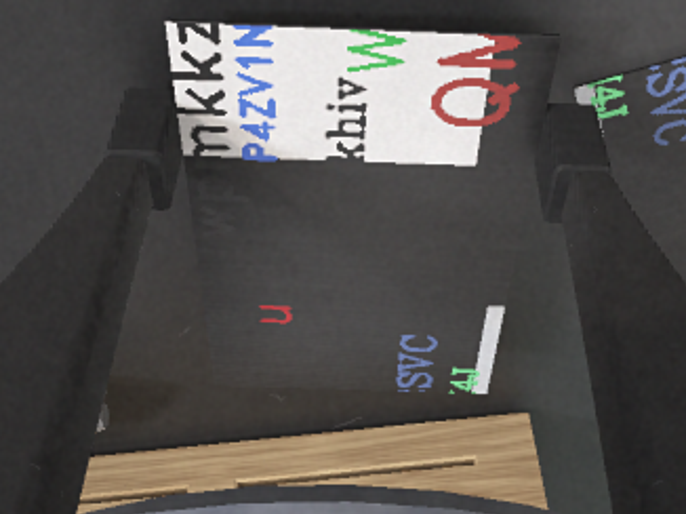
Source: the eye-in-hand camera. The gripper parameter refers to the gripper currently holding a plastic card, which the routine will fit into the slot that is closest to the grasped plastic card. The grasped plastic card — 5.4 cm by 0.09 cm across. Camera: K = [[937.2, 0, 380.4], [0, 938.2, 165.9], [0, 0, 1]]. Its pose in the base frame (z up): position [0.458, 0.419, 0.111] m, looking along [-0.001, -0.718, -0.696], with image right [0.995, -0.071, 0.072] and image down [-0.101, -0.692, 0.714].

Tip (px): [350, 388]
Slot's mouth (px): [355, 472]
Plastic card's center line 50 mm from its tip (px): [357, 212]
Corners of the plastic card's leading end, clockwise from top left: [222, 382], [479, 390], [479, 394], [221, 386]
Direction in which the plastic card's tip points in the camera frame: [-0.04, 0.73, 0.68]
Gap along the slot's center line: 37 mm
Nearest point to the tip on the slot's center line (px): [339, 387]
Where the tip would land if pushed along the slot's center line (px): [366, 472]
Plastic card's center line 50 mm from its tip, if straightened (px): [321, 225]
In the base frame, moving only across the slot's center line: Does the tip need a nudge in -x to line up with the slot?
Yes
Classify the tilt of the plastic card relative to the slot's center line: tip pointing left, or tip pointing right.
Left
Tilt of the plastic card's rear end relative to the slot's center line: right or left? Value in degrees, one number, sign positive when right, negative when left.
7
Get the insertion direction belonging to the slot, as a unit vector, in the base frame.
[0.00, -1.00, 0.00]
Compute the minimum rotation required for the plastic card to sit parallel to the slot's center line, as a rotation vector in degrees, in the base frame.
[3, 0, 7]
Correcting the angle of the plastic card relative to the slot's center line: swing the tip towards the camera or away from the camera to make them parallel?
Away
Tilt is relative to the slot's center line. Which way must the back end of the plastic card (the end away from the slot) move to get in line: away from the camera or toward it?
Toward it
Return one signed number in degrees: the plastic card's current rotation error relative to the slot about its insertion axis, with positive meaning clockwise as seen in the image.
4
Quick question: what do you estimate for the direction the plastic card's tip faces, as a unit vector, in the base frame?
[-0.12, -0.99, 0.05]
